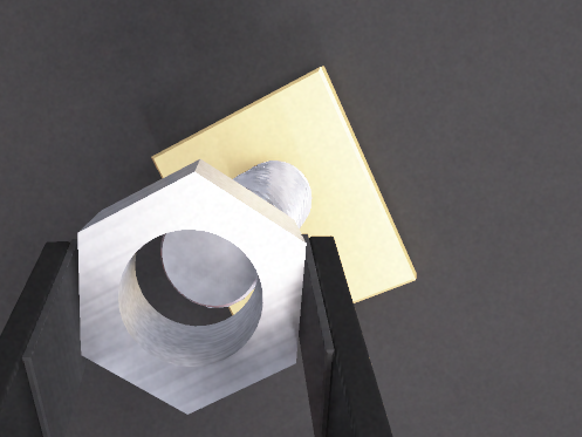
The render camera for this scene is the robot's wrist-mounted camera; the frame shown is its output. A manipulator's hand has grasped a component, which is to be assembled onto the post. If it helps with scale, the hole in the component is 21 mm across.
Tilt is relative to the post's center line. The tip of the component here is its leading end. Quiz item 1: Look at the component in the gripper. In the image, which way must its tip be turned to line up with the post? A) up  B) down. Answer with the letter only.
A
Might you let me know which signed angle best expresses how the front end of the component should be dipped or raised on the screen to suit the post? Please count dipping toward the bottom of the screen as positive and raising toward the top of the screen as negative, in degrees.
-2°
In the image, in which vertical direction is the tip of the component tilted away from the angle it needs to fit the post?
Down
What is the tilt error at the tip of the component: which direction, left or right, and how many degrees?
Left, 16°
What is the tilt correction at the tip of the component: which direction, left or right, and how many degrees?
Right, 16°
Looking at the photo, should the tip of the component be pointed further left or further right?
It should be pointed further right.
